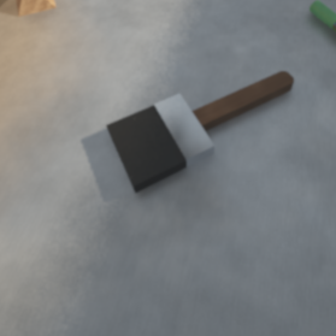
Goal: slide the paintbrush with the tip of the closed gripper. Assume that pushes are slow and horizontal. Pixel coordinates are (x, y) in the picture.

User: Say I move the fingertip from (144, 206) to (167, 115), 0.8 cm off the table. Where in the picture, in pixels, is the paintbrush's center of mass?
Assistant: (190, 124)

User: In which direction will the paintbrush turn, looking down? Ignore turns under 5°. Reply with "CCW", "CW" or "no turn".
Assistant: CW
